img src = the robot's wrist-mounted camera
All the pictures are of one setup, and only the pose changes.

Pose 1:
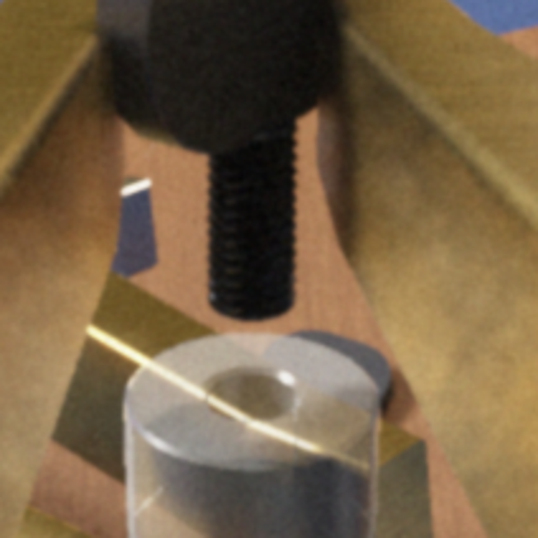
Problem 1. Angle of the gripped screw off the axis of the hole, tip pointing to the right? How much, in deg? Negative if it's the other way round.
0.0

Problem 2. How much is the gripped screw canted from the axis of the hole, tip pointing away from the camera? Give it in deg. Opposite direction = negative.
0.0

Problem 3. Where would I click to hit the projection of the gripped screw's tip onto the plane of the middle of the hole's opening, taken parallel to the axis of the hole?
[251, 392]

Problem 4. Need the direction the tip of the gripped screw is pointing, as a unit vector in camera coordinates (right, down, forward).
[0.01, 0.96, 0.27]

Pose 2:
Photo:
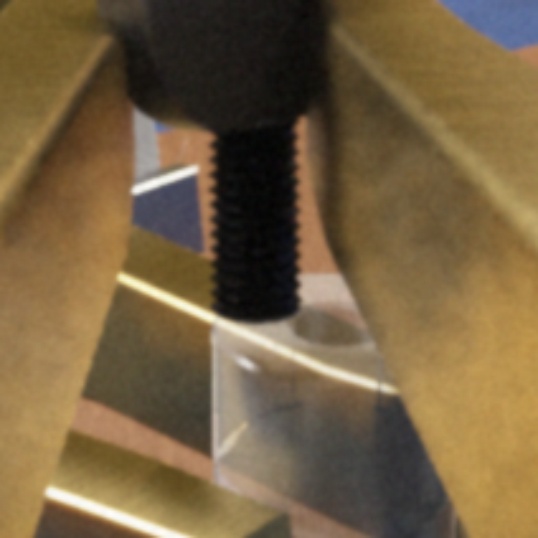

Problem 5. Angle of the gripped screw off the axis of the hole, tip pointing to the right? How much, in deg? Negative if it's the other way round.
1.0

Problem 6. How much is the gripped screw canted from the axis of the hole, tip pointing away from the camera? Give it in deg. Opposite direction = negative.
-8.3

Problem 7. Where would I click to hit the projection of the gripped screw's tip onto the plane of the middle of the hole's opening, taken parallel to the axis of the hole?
[256, 361]

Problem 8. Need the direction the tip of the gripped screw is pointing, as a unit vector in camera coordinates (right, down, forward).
[0.02, 1.00, 0.10]

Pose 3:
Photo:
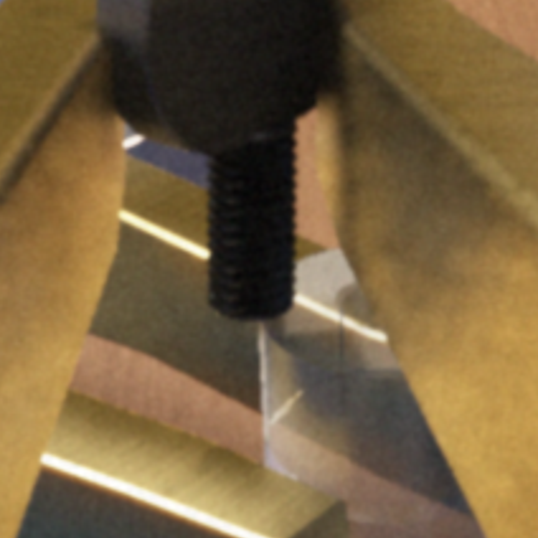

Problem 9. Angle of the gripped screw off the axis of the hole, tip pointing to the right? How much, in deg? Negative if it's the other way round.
-2.2

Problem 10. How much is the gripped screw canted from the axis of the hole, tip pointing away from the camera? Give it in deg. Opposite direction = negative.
-3.5

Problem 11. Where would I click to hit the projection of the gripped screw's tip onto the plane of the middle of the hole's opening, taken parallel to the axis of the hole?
[252, 320]

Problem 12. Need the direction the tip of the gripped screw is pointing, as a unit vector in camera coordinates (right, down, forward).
[0.01, 0.96, 0.27]

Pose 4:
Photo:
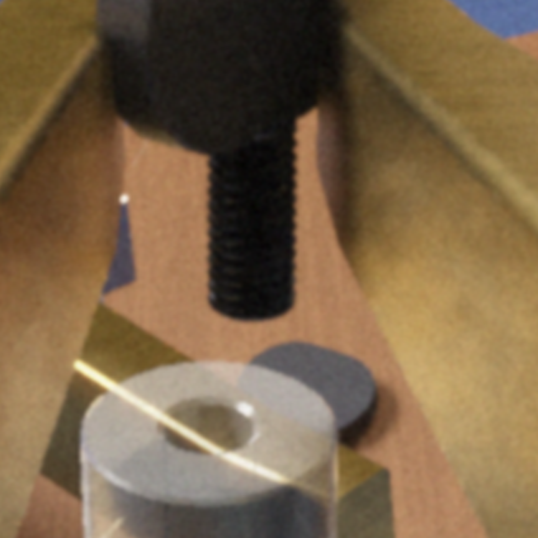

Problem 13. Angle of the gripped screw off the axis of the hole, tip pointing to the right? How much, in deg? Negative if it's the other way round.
-0.1

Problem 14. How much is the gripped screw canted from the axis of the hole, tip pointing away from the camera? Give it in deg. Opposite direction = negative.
0.0

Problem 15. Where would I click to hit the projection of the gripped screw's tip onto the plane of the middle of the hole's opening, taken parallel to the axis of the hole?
[251, 412]

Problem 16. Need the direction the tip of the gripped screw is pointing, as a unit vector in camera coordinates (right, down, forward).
[0.01, 0.96, 0.27]

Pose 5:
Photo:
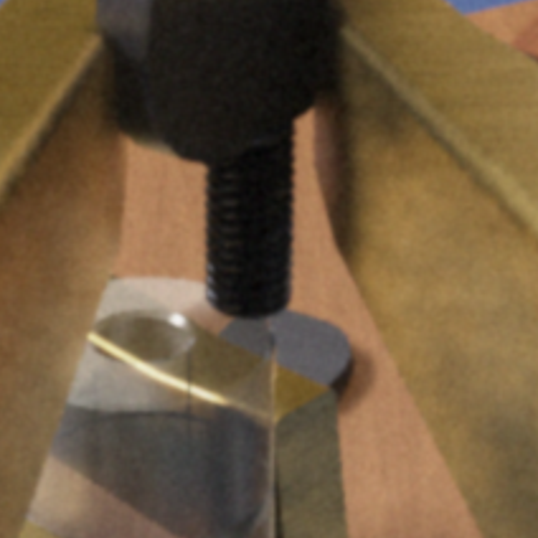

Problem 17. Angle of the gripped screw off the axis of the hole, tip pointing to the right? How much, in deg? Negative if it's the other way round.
-0.2

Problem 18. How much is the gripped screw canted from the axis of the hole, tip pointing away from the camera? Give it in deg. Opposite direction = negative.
3.9

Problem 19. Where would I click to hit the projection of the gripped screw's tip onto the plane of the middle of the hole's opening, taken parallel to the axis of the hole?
[248, 303]

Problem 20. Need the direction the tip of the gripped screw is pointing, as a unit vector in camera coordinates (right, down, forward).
[0.00, 0.94, 0.34]

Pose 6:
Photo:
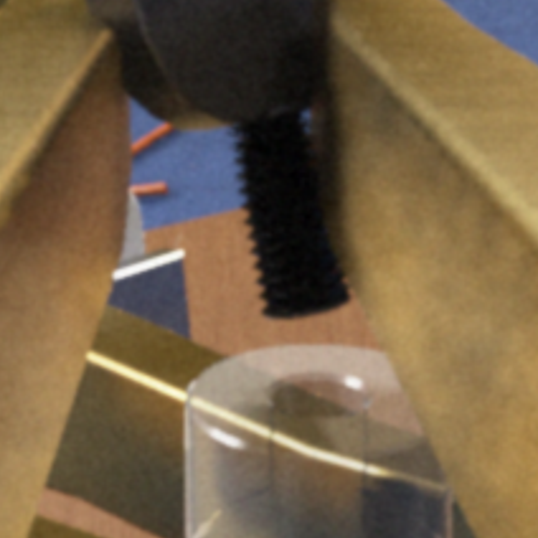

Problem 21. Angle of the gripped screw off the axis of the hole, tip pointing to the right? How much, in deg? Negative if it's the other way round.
11.6

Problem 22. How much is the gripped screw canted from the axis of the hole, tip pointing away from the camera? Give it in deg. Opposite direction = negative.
-9.4

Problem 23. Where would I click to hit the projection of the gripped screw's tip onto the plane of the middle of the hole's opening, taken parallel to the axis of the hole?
[307, 399]

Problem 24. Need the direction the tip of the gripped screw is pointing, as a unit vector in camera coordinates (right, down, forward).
[0.20, 0.98, -0.02]

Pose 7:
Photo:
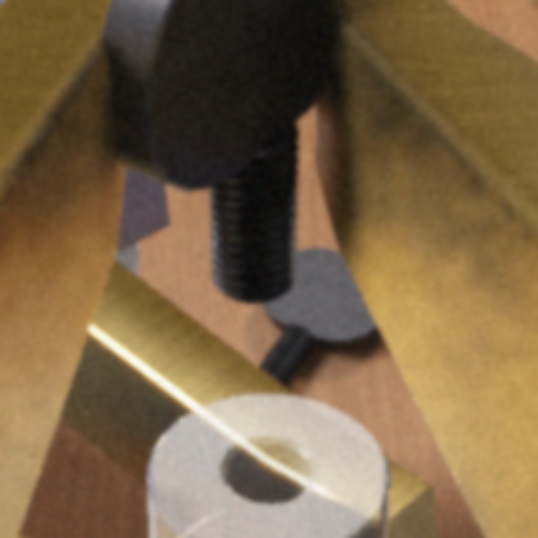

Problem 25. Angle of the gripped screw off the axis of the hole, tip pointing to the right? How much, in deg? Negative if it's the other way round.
0.1

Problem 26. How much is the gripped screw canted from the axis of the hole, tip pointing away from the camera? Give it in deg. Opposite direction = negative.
8.2

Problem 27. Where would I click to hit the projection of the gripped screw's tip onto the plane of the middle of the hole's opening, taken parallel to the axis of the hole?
[254, 434]

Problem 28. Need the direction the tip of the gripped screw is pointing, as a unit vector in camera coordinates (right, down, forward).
[0.02, 0.85, 0.53]

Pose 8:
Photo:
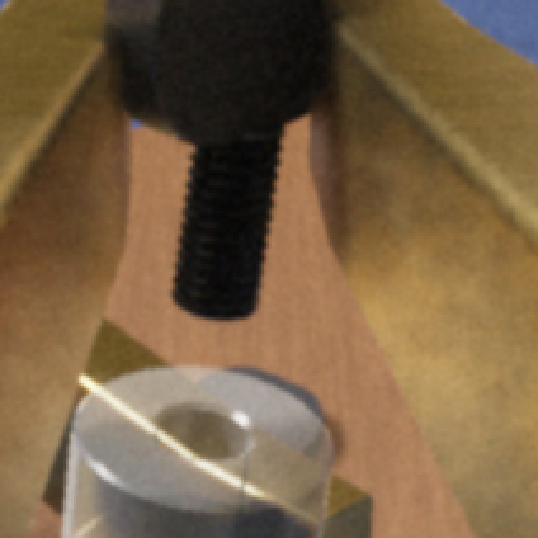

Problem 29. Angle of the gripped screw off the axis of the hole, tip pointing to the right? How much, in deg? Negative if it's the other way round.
-1.2

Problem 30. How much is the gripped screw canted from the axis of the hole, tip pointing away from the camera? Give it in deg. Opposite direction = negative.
-0.5

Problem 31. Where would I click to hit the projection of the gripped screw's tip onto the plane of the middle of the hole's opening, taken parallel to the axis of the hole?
[201, 408]

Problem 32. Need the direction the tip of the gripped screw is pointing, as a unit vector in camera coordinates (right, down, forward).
[-0.13, 0.96, 0.25]
